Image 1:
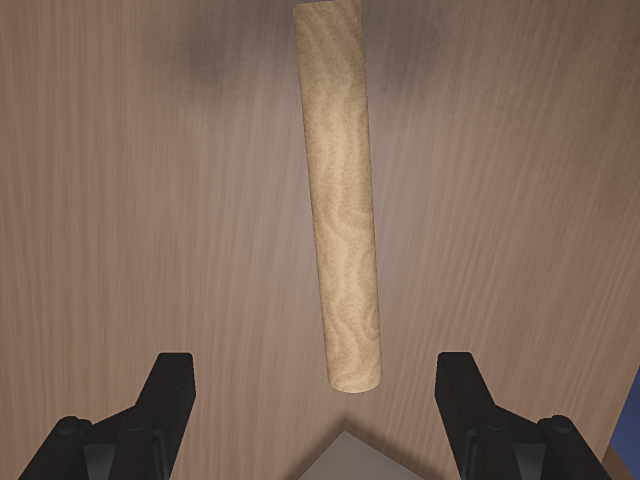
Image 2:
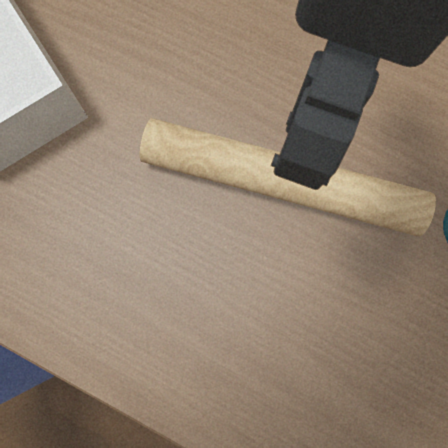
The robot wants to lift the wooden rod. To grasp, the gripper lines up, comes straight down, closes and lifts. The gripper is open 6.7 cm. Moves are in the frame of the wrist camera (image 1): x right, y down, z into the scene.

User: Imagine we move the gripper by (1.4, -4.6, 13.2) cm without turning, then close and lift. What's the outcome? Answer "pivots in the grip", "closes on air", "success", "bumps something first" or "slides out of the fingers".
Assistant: success
